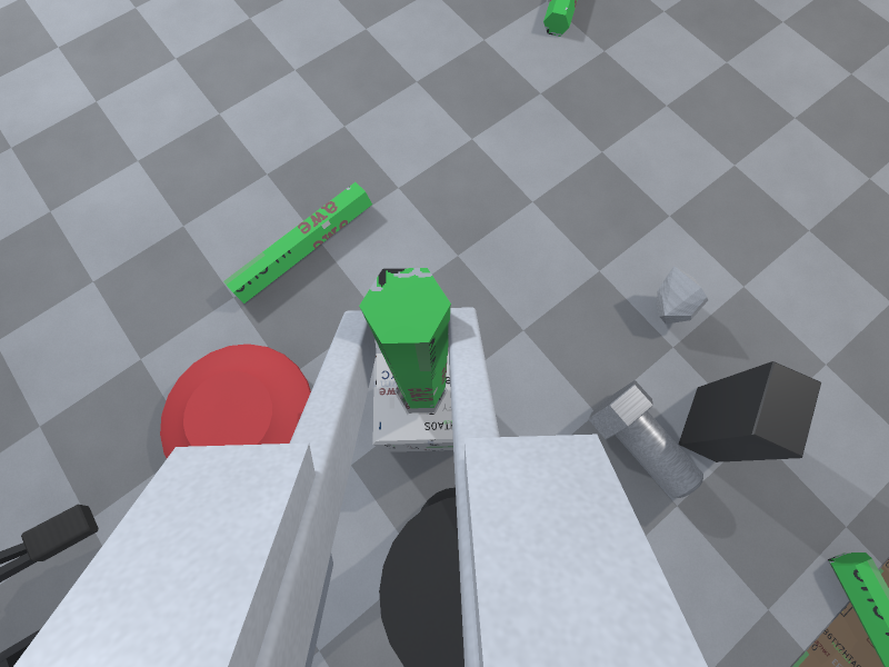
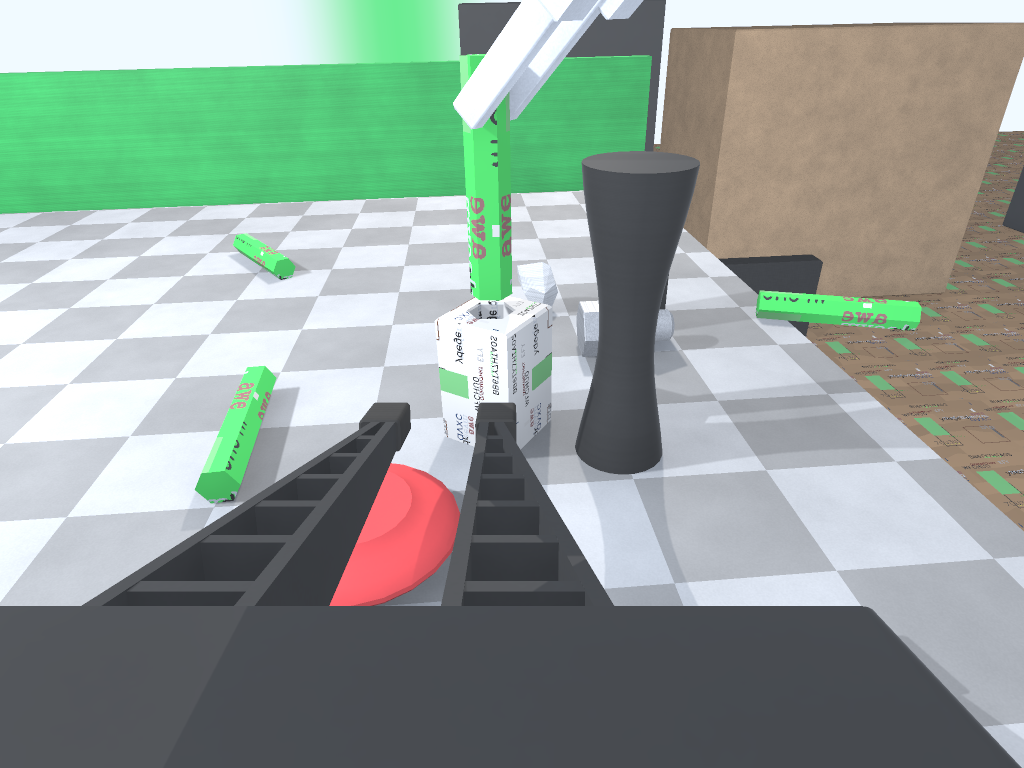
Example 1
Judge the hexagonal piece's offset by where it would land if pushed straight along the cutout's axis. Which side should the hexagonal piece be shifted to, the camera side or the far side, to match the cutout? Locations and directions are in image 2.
The camera side, 0.7 mm.
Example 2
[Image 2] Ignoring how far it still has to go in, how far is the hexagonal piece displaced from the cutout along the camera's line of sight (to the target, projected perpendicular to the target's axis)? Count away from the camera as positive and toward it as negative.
+0.7 mm
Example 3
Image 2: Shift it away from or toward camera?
Toward
